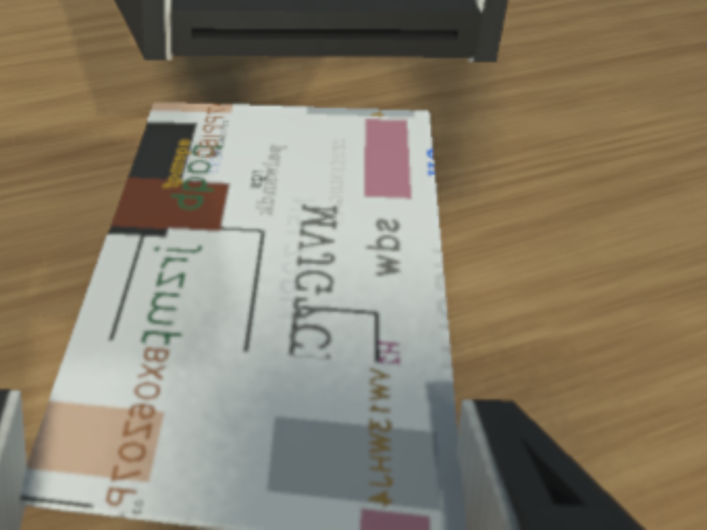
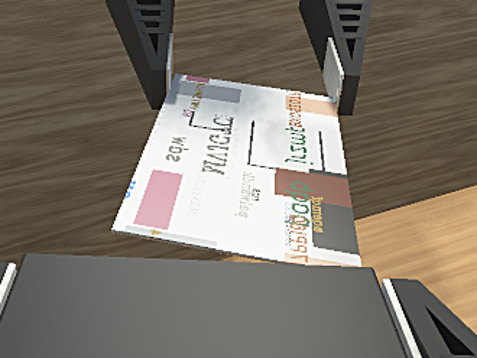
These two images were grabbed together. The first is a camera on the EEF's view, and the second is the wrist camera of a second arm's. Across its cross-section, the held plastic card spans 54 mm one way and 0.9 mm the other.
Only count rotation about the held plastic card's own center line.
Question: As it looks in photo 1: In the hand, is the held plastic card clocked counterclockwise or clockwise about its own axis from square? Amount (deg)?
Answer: Counterclockwise, 4 deg
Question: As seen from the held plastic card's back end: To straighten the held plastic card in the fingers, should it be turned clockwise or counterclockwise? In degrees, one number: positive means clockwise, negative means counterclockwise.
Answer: 4
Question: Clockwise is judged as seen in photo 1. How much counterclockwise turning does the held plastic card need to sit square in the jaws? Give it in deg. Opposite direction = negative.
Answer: -4
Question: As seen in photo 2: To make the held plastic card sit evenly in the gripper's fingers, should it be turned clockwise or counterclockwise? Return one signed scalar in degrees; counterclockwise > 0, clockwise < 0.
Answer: 4
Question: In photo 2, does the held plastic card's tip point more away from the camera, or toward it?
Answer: Toward
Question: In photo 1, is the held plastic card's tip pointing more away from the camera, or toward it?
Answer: Away
